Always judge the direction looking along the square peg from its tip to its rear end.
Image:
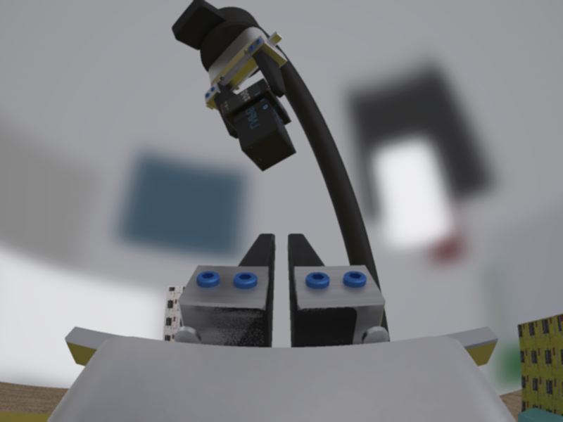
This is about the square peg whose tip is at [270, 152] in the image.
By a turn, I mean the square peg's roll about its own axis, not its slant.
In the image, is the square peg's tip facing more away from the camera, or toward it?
toward
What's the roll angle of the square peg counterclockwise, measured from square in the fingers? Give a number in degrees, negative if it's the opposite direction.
-16
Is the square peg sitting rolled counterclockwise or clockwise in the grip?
clockwise
